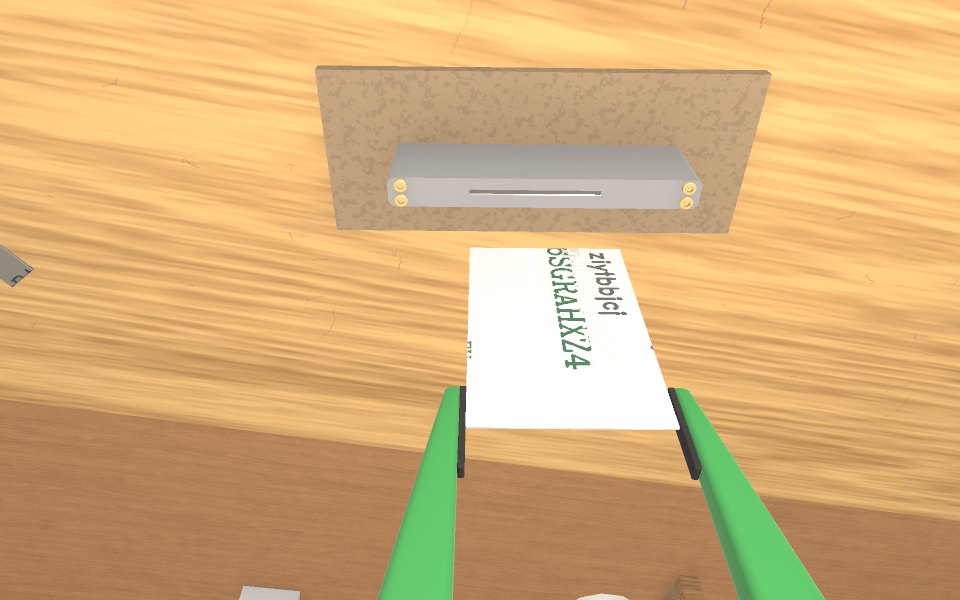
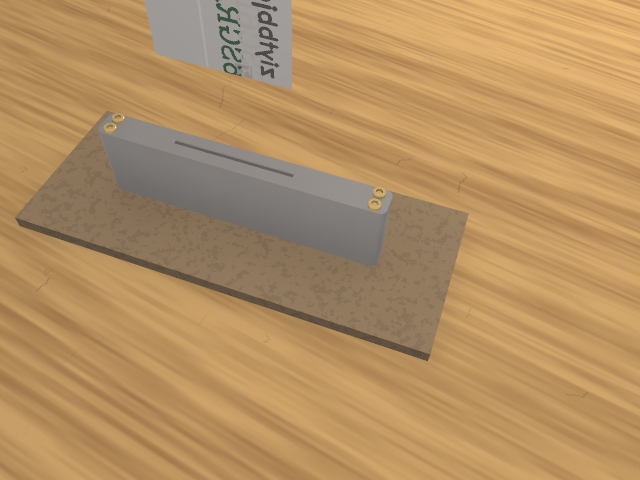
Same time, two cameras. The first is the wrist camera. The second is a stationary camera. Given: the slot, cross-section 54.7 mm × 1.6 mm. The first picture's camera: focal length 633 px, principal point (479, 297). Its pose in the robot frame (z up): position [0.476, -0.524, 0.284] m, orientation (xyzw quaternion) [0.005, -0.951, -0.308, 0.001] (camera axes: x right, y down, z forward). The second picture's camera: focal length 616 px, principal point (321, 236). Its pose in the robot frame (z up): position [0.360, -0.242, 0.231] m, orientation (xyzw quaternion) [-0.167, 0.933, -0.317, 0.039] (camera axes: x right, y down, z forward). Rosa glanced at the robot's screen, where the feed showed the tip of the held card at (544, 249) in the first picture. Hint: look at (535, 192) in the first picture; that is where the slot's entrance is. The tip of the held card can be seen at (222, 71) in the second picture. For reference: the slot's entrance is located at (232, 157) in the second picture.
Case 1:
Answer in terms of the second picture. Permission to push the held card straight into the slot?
Yes. It's lined up and straight, so guide it straight in.
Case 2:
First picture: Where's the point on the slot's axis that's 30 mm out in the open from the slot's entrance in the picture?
(540, 228)
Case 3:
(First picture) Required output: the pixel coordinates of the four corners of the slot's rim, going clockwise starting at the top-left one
(471, 190), (598, 191), (598, 195), (471, 193)
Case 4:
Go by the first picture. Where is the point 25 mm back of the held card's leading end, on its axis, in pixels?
(550, 288)
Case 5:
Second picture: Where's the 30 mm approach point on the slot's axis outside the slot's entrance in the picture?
(226, 102)
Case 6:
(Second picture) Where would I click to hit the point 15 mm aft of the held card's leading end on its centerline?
(218, 35)
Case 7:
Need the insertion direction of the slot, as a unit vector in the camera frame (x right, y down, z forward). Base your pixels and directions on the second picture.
[-0.03, 0.61, 0.80]
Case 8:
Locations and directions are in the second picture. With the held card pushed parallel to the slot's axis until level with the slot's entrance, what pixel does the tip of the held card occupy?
(232, 158)
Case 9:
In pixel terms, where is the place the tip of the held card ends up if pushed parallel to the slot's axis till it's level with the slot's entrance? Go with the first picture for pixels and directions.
(535, 192)
